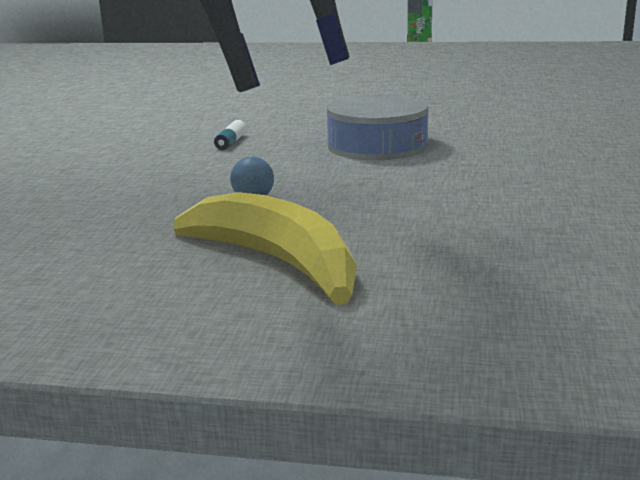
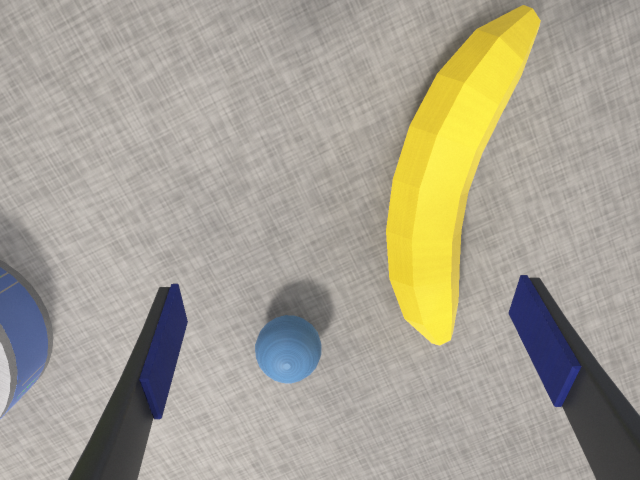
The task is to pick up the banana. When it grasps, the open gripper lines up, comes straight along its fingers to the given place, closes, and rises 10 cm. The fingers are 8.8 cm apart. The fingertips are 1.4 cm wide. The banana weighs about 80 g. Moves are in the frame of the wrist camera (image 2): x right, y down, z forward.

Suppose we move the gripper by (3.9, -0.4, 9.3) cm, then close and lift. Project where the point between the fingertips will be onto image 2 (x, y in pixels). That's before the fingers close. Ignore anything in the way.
(421, 264)

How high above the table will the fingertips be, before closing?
0.8 cm

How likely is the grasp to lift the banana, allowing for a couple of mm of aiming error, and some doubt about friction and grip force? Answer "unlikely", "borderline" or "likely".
likely

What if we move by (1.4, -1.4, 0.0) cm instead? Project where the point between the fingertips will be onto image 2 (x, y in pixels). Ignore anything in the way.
(402, 247)

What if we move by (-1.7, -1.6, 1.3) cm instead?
(288, 240)
